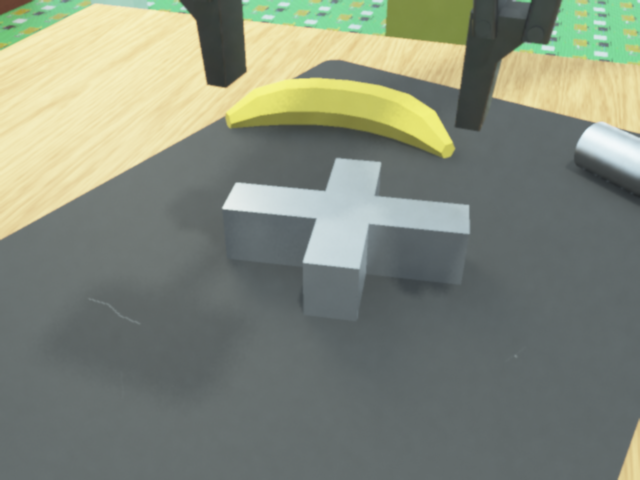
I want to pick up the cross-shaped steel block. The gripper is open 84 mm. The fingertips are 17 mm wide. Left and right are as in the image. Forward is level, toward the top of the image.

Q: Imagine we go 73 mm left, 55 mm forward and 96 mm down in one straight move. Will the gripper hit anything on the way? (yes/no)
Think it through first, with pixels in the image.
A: Path of the gripper's tip: [342, 97] to [190, 229]
Height above the table: 99 mm to 2 mm
After 97 mm, a finger hits the cross-shaped steel block at [314, 211].
Answer: yes
